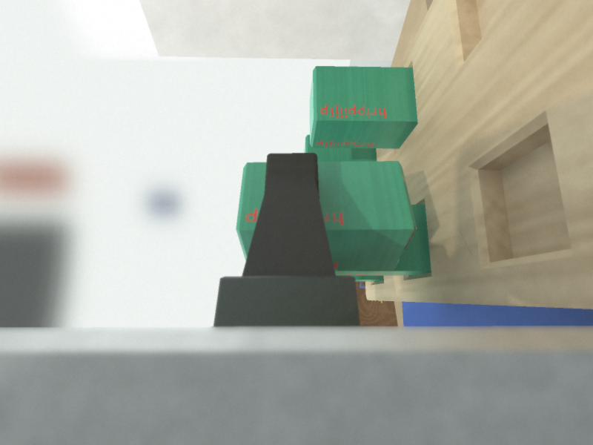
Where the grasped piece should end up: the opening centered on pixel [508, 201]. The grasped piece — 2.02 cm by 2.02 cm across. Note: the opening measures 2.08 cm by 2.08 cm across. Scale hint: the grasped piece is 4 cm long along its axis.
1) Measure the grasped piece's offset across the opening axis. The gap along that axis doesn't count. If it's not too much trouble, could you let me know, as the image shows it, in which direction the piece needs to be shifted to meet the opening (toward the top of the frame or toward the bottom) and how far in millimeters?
Toward the top of the frame, 3.6 mm

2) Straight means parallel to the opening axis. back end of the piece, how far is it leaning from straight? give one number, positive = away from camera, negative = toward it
+2°

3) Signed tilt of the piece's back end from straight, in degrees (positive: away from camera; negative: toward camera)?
+2°

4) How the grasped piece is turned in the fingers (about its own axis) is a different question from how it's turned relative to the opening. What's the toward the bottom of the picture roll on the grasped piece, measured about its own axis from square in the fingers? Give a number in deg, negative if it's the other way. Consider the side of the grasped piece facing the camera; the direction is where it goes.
0

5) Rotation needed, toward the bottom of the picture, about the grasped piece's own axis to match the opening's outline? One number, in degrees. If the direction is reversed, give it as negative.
21

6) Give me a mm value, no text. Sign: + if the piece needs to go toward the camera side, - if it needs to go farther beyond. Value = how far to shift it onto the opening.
23.3

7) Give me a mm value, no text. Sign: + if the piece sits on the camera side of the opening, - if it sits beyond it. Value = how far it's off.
-23.3
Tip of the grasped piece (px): (399, 217)
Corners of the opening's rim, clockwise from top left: (471, 169), (540, 122), (563, 248), (483, 262)
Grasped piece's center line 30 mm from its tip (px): (283, 218)
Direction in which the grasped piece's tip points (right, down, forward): [1.00, -0.01, -0.01]
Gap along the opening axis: 12.7 mm
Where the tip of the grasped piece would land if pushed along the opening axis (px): (448, 217)
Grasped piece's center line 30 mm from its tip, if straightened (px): (282, 216)
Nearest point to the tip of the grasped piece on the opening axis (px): (441, 200)
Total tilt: 2°
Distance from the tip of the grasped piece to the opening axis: 23.6 mm
